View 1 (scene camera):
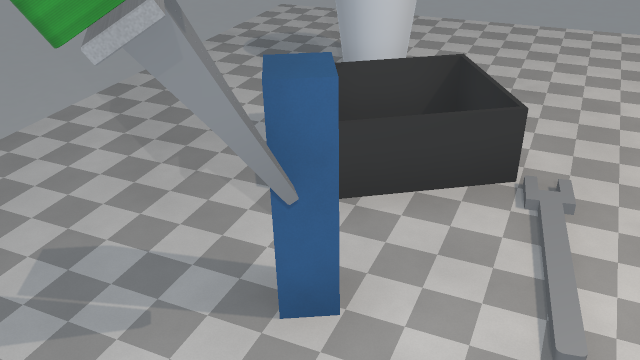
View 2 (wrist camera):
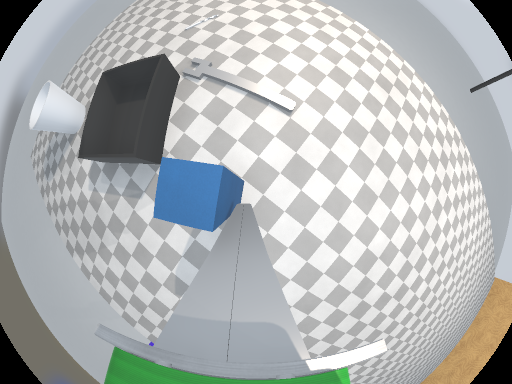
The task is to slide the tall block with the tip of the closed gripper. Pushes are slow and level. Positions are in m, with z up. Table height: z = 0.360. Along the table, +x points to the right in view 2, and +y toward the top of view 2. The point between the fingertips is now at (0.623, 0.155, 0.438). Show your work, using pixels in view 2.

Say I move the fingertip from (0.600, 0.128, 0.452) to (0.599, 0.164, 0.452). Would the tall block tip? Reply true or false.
Center of mass: (215, 192)
Path: (209, 245) to (206, 193)
The push is 0.092 m up, and the edge of the base is 0.016 m past the center of mass.
Tipping takes table friction over about 0.2, and most tables have more.
Answer: true
